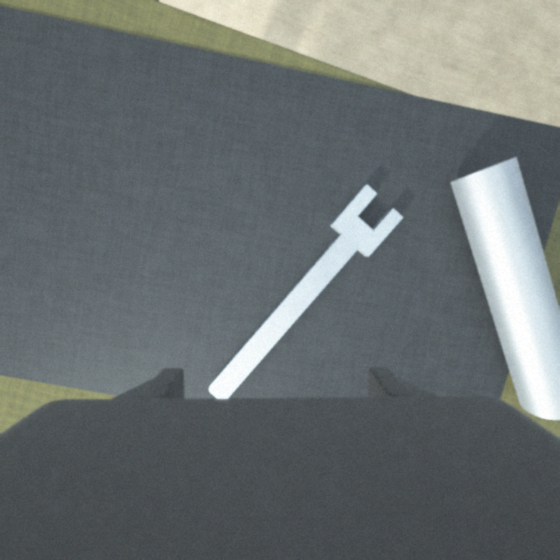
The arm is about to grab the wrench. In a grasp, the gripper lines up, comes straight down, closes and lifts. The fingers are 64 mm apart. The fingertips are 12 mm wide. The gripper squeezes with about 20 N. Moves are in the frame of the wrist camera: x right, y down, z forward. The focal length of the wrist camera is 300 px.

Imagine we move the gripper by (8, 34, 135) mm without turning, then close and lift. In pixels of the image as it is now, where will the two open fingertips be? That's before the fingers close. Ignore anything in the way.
(248, 369) and (328, 369)

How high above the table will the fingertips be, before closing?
4 mm

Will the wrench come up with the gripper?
No.

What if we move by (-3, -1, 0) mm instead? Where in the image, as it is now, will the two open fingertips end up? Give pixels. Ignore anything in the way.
(177, 384) and (359, 383)
